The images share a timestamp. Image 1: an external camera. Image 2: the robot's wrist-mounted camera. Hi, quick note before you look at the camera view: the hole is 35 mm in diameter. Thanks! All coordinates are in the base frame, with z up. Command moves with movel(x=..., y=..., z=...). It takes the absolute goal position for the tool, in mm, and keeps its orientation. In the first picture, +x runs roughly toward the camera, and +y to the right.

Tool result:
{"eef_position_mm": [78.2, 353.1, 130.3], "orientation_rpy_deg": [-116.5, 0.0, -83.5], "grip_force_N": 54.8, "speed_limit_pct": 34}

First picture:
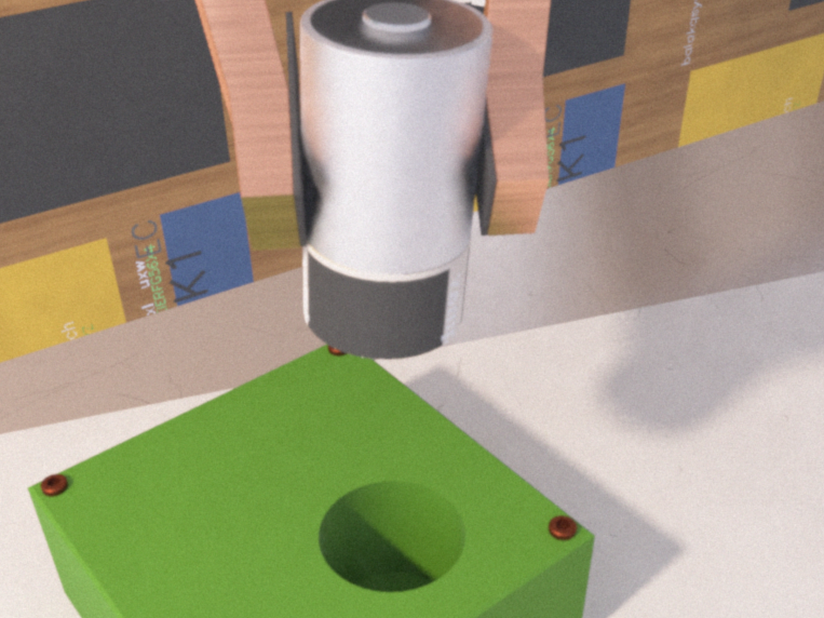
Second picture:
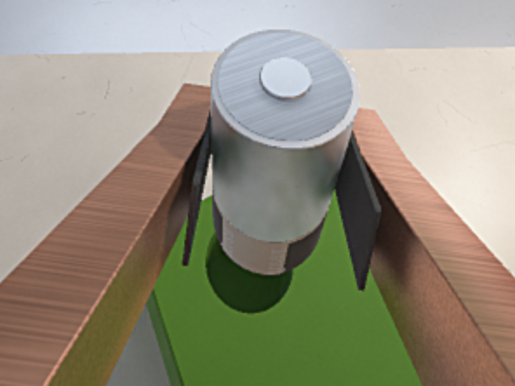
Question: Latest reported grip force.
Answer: 54.8 N
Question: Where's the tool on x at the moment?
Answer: 78.2
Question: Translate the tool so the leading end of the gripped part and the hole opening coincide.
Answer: movel(x=87.1, y=353.9, z=71.8)
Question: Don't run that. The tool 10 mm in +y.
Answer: movel(x=78.2, y=363.1, z=130.3)
